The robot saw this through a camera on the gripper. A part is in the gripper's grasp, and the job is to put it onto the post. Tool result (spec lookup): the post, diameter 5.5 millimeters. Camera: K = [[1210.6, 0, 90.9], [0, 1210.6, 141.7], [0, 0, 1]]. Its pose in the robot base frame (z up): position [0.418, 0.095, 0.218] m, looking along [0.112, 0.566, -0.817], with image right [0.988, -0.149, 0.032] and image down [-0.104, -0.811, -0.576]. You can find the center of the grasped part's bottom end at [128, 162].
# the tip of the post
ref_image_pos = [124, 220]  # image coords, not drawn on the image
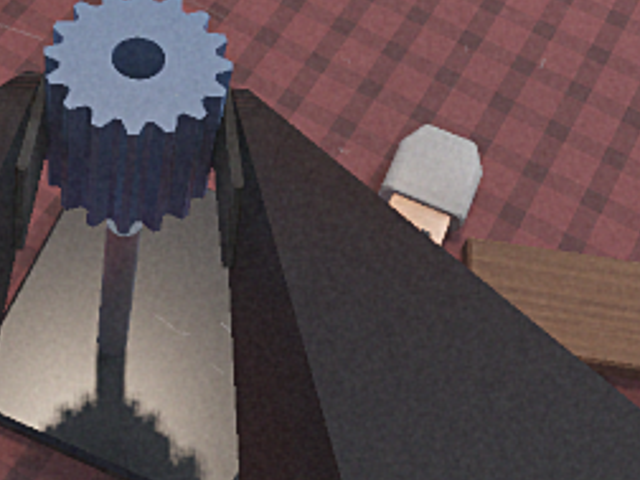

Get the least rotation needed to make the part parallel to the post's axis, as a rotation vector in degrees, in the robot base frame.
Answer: [0, 0, 0]
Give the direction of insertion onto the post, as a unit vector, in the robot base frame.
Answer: [0.00, 0.00, -1.00]
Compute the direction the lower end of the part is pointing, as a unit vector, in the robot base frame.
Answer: [0.00, 0.00, -1.00]
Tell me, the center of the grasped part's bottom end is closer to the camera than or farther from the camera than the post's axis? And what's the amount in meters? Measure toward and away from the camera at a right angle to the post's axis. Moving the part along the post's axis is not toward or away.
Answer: Closer, 0.0004 m
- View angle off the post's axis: 32°
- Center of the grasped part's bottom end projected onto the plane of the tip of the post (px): [122, 222]
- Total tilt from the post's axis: 0°
